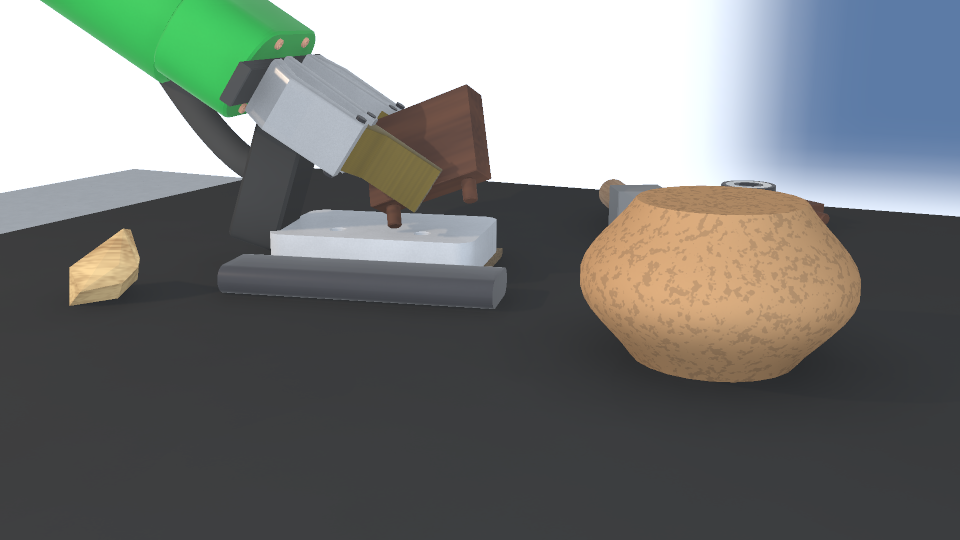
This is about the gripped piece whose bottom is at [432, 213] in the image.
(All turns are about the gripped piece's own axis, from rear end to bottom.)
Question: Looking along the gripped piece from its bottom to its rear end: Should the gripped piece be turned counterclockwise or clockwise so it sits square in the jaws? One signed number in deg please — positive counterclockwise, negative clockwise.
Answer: -15

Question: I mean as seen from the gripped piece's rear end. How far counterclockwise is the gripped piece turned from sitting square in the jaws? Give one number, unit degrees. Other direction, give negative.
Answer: -15

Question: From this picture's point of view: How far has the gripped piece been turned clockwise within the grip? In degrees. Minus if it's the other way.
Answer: -15

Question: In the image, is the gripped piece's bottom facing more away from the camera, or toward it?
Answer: toward
